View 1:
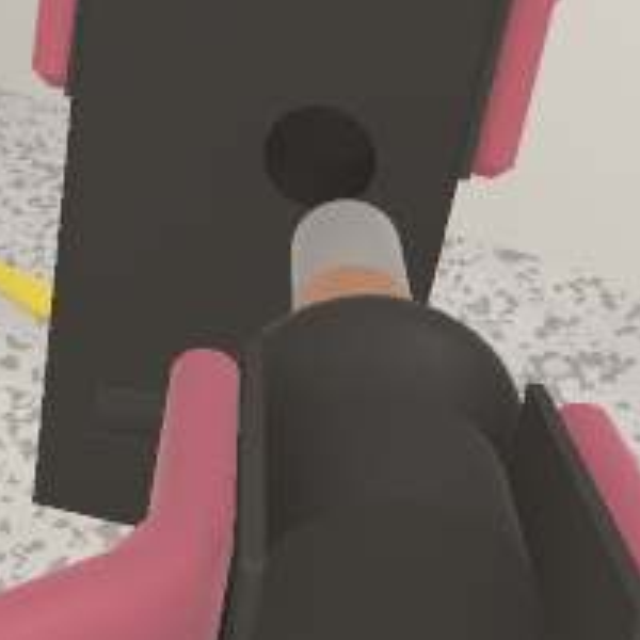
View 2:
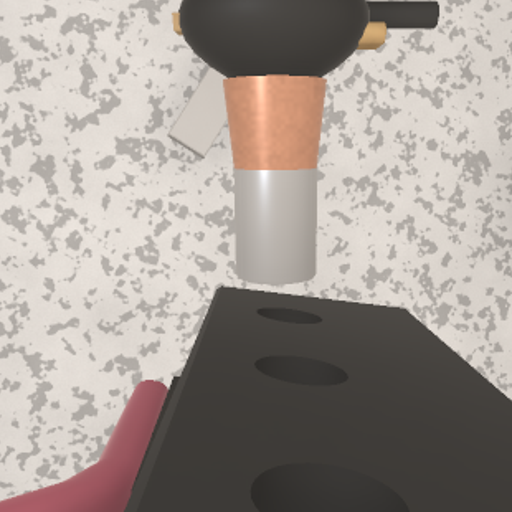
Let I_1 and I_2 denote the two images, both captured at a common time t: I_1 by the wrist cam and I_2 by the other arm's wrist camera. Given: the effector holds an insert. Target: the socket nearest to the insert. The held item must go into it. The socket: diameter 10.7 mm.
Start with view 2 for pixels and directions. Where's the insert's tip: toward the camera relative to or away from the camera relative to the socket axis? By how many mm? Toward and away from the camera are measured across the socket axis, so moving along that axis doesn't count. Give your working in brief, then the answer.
View 2: tip at [276, 275], socket at [301, 369]
View 1: tip at [345, 247], socket at [319, 158]
Let g be the gap along the axis, d the offset away from view 2's camera, and s the offset to the right in view 2
s ≈ -4.3 mm
In view 2 it looks 10.2 mm out along the axis: 0.96 g + 0.28 d + 0.01 s = 10.2
In view 1 it looks 6.8 mm out along the axis: 0.44 g + 0.9 d = 6.8
Solving: g = 9.9 mm, d = 2.7 mm
Answer: away, 2.7 mm
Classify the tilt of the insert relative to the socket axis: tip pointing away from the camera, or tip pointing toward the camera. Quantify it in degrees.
away, 5°
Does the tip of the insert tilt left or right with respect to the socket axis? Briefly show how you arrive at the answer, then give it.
Tip at [276, 275]
20 mm back along its center line: [274, 98]
If it were straight, that would be at [298, 101]
The difference has a component of 23.3 px left
At about 8.94 px/mm, that's 23.3 / 8.94 = 2.6 mm
Its tail end leans asin(2.6 / 20) = 7° that way, so its tip points right
Answer: right
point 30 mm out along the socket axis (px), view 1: [268, 338]
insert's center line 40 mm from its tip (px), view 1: [381, 571]
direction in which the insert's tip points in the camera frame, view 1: [0.00, -0.33, 0.95]
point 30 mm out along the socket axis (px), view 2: [337, 101]
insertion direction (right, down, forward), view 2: [-0.13, 0.99, 0.10]
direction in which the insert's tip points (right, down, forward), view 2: [0.01, 0.98, 0.18]
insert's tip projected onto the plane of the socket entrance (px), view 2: [265, 357]
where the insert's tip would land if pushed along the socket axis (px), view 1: [355, 195]
